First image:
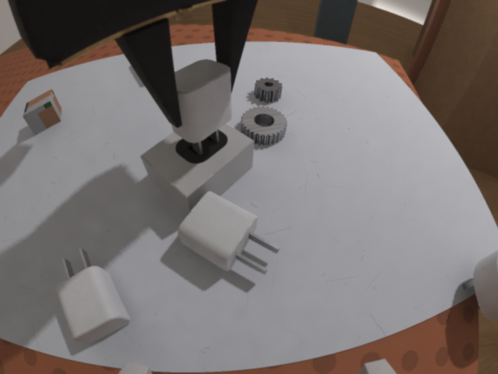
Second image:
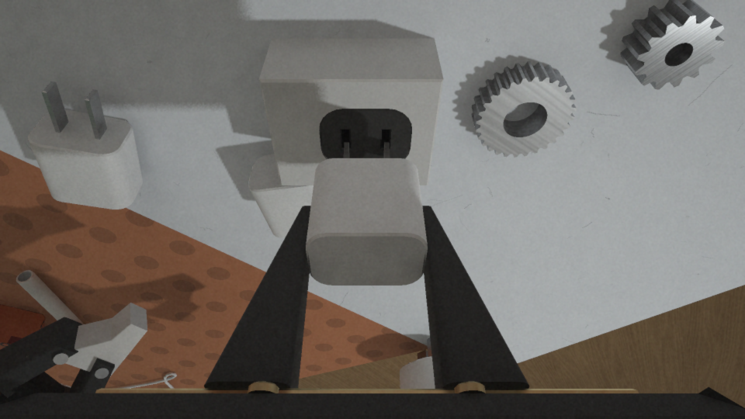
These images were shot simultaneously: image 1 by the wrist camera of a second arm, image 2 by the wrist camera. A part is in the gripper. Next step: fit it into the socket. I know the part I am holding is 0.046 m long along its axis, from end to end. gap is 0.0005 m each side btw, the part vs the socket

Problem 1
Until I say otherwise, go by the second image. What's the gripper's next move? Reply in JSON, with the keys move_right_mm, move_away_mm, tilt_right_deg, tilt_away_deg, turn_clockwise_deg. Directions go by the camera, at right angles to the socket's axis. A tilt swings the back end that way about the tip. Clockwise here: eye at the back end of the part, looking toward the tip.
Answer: {"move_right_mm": -0.3, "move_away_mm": -3.8, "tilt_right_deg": 0, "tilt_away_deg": 2, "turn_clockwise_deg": 0}
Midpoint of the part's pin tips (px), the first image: (206, 145)
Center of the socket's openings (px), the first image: (201, 143)
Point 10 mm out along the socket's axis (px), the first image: (199, 130)
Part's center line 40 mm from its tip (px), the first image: (197, 84)
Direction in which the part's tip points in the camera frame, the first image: [-0.01, 0.58, 0.81]
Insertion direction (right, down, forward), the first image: [-0.04, 0.56, 0.83]
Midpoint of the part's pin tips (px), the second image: (366, 149)
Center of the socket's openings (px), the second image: (365, 139)
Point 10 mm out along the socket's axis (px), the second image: (365, 160)
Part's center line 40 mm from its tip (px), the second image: (366, 244)
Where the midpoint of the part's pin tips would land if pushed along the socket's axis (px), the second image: (366, 148)
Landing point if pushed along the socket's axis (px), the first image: (206, 146)
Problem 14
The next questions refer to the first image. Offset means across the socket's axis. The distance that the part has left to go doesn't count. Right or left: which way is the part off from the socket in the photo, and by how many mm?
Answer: Right, 2.6 mm
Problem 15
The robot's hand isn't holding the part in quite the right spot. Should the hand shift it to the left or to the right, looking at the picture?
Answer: It should shift it to the left.
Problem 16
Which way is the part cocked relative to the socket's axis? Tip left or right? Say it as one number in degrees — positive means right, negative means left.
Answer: +1
